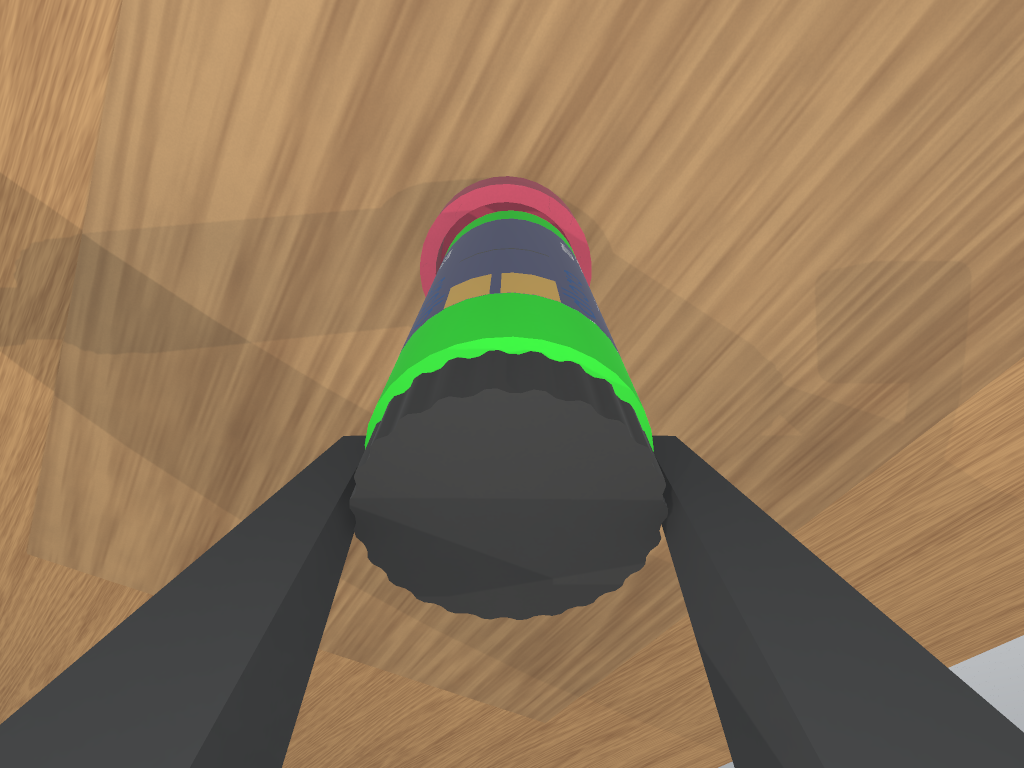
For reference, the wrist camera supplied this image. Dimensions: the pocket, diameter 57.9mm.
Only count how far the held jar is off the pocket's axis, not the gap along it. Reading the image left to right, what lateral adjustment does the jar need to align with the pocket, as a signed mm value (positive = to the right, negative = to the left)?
-1.8 mm

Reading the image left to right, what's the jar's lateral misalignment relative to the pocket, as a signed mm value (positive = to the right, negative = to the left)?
+1.8 mm

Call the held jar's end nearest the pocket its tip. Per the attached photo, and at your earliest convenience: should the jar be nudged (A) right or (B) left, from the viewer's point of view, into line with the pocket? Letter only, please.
B
